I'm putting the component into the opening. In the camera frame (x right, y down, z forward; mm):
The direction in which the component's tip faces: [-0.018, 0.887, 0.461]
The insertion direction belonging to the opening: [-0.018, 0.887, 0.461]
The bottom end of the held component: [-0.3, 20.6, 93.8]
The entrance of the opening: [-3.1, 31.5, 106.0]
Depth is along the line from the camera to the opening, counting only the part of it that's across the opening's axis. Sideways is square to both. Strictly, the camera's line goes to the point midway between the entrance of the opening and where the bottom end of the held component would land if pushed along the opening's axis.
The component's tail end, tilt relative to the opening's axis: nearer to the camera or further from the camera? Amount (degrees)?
0°
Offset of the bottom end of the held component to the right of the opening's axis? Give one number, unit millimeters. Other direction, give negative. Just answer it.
2.5
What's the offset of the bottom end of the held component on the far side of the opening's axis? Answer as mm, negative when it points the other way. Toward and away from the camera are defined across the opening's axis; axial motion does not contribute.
-5.7
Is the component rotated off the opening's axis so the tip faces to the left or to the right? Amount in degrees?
0°
